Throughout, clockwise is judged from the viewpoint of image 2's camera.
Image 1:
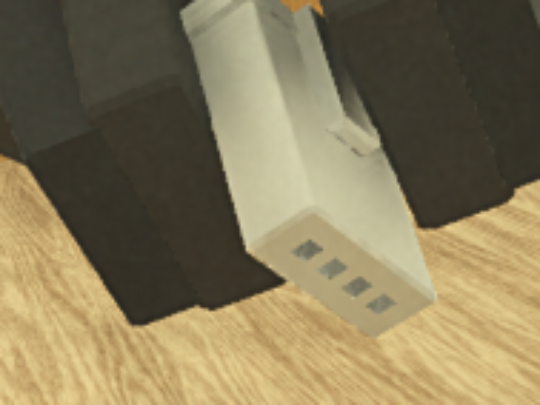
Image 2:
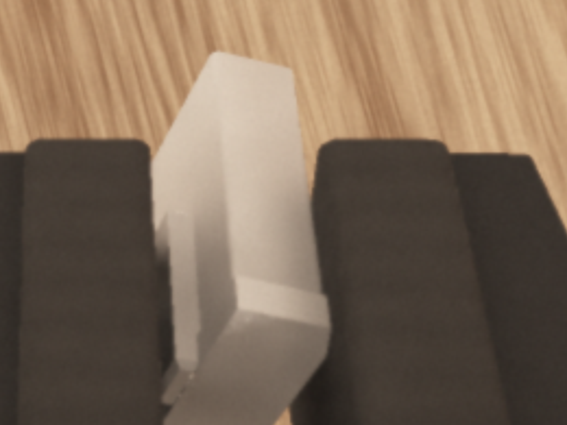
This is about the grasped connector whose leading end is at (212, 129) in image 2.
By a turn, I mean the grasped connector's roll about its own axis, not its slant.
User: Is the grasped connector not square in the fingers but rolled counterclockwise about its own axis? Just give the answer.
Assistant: No
